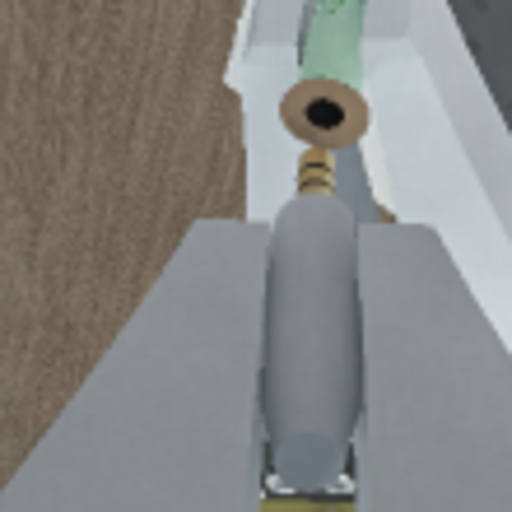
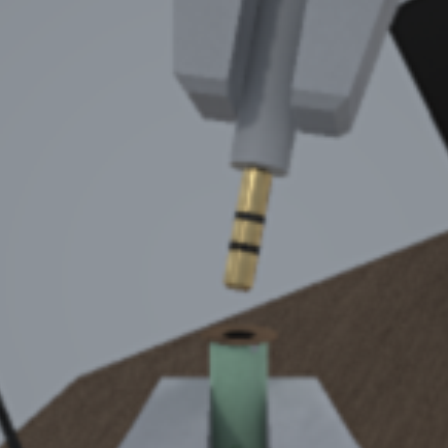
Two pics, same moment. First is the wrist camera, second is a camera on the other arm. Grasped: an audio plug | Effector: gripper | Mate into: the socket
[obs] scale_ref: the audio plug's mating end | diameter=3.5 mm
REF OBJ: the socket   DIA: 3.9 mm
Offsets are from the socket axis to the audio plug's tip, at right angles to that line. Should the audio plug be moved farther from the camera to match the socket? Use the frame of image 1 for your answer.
No
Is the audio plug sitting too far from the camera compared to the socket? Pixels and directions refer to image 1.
Yes
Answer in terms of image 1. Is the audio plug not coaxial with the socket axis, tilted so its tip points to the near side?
no
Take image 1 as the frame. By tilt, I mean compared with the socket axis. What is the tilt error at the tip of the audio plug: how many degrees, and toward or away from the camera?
18.9° away from the camera
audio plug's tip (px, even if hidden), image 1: [316, 160]
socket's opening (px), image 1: [324, 113]
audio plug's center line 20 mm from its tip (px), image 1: [313, 263]
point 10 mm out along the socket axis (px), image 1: [309, 183]
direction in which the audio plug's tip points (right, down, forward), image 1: [0.01, -0.35, 0.94]
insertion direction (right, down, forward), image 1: [0.14, -0.61, 0.78]
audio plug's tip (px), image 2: [237, 289]
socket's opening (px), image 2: [239, 335]
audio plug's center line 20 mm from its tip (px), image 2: [267, 118]
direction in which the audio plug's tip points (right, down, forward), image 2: [-0.18, 0.98, -0.08]
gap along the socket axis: 5.6 mm
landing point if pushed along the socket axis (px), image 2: [237, 337]
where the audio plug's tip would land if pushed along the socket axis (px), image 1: [324, 122]
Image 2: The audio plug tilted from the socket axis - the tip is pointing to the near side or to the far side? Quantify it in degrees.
16.6° to the near side
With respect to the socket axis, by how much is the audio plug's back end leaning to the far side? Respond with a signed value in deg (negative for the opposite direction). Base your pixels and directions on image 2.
16.6
